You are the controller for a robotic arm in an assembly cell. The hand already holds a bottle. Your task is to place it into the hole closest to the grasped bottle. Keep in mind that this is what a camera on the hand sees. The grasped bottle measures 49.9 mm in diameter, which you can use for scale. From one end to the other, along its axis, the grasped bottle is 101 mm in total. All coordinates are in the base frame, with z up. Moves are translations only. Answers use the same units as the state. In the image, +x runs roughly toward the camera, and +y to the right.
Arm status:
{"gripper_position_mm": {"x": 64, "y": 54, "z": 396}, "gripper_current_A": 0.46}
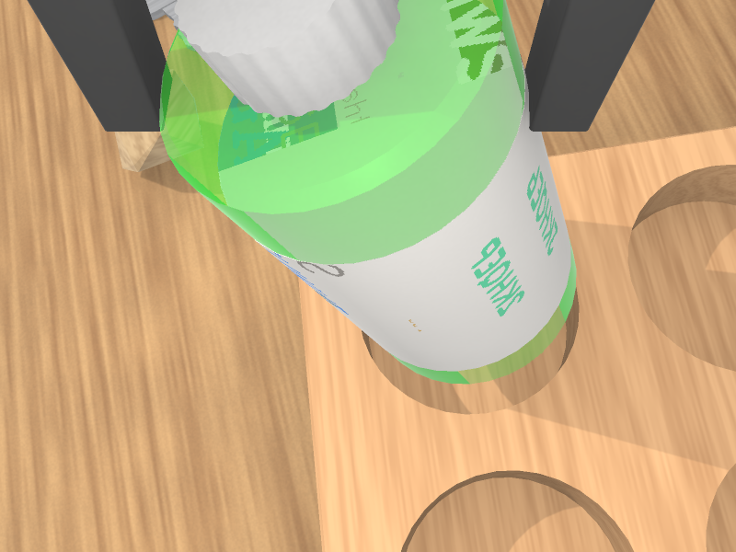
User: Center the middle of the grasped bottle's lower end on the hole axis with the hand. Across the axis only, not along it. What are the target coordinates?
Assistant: {"x": 66, "y": 54, "z": 396}
